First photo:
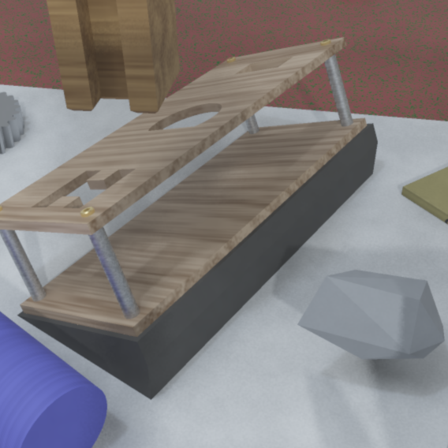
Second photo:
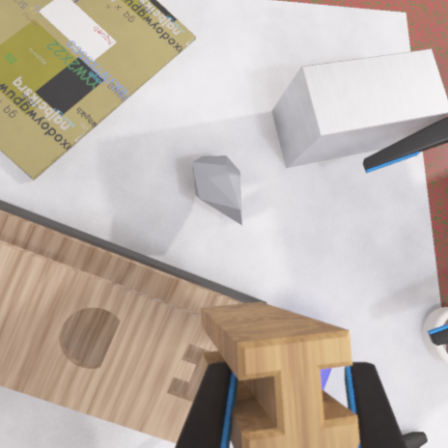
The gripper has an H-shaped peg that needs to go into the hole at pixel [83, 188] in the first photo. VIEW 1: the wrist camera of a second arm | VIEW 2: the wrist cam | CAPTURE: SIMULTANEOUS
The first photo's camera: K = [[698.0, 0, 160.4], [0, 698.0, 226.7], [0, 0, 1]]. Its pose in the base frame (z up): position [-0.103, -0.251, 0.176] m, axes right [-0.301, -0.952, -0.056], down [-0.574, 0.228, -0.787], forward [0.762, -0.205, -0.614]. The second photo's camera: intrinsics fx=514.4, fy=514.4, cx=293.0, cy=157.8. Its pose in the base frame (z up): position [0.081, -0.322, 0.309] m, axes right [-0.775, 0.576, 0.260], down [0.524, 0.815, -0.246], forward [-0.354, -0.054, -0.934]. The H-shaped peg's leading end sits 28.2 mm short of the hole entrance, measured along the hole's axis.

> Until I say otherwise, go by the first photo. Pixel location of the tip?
(125, 93)

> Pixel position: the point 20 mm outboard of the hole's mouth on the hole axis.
(58, 131)

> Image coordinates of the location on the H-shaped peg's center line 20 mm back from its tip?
(116, 20)

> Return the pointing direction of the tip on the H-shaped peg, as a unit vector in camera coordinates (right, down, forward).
[0.09, 0.80, 0.59]

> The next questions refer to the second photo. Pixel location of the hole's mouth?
(203, 377)

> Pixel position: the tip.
(232, 335)

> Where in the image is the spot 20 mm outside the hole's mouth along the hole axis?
(200, 402)

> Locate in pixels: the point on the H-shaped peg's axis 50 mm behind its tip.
(252, 354)

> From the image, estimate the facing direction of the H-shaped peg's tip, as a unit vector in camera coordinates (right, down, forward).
[-0.24, 0.21, 0.95]

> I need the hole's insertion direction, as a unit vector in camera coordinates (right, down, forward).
[-0.12, -0.11, 0.99]

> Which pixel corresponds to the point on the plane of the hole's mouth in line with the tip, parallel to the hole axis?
(232, 308)

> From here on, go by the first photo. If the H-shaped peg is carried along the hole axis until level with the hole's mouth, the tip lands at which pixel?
(161, 185)

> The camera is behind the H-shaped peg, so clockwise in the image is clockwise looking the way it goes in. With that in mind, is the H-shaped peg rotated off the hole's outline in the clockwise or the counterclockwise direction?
It's rotated off in the counterclockwise direction.

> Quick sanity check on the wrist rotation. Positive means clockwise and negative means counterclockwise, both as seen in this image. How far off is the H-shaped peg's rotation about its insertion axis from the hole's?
-25.0°

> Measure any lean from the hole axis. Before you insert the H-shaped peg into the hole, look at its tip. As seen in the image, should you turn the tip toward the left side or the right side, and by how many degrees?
The right side, 11.9 degrees

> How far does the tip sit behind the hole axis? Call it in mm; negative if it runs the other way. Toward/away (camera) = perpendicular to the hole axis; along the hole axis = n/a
-27.7

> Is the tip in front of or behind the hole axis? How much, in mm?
In front, 27.7 mm

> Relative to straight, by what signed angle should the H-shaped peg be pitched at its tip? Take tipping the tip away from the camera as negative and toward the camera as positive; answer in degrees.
+15.7°
